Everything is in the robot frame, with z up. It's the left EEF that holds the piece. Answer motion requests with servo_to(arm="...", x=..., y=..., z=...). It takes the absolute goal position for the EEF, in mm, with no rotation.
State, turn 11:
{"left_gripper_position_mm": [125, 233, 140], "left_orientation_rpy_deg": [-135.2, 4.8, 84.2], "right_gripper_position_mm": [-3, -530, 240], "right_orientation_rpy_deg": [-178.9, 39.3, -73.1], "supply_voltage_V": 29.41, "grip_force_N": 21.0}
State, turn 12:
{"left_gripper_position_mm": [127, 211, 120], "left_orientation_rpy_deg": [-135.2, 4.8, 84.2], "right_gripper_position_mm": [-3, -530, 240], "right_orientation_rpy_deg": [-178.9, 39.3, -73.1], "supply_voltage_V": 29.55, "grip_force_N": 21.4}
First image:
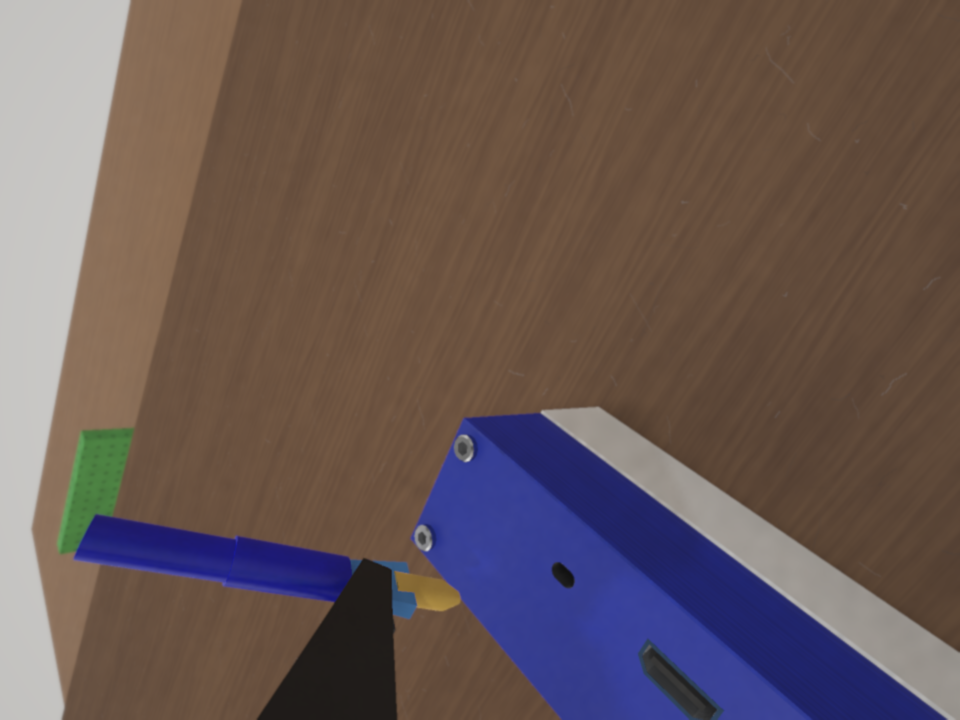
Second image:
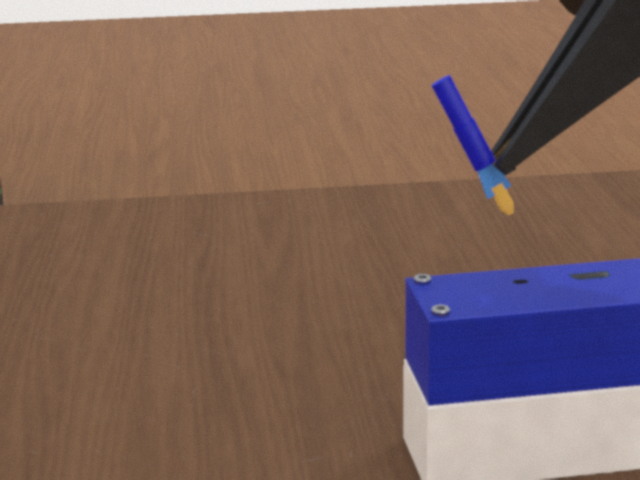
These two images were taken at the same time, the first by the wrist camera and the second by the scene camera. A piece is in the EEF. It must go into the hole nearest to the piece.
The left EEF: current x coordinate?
127 mm
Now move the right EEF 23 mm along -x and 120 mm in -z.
servo_to(arm="right", x=-26, y=-530, z=120)
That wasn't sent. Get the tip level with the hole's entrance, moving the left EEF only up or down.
servo_to(arm="left", x=127, y=211, z=91)
